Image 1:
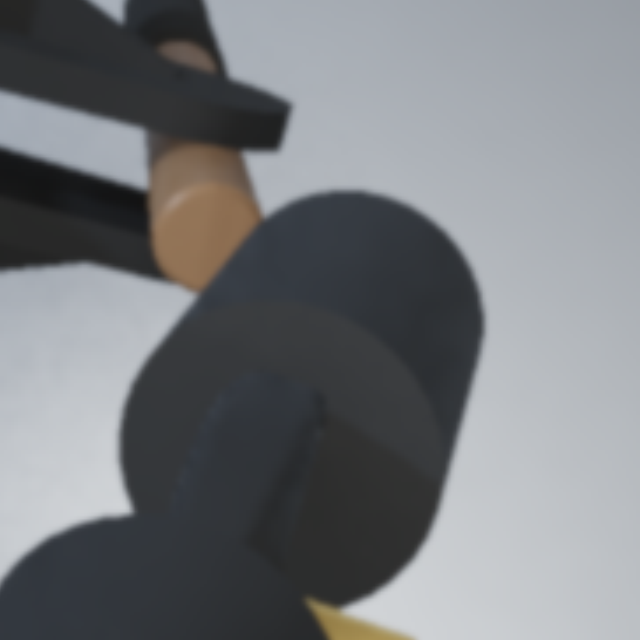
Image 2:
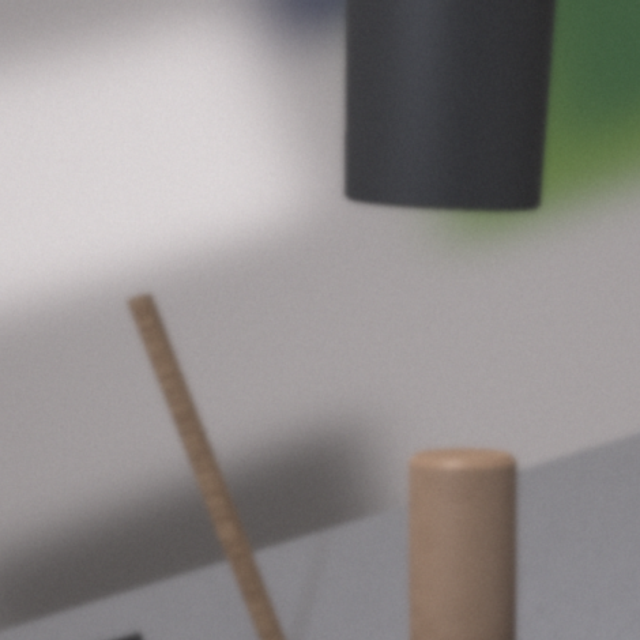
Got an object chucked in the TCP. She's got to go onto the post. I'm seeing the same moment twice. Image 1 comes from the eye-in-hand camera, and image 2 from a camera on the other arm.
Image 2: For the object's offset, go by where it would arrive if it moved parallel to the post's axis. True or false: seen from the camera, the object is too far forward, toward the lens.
False
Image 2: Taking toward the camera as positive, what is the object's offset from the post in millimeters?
-6 mm
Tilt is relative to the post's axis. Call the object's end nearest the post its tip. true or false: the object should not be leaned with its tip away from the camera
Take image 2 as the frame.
true
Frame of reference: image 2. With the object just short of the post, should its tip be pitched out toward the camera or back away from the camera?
Out toward the camera
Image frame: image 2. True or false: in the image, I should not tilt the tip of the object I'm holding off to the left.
True
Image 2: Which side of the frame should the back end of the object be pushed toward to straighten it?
Left
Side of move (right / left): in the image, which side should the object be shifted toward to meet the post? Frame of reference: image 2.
Right
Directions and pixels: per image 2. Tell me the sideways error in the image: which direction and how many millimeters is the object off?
Left, 1 mm
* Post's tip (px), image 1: [211, 241]
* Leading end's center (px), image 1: [351, 316]
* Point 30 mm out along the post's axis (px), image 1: [239, 384]
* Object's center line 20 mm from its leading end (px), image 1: [294, 426]
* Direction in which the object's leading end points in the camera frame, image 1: [0.32, -0.13, 0.94]
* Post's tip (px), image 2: [462, 453]
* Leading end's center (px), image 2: [442, 204]
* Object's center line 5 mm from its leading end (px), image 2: [446, 127]
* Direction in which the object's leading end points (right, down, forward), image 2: [-0.05, 0.96, 0.29]
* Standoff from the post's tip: 16 mm
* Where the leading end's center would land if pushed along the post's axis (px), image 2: [443, 442]
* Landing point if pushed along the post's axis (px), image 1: [321, 246]
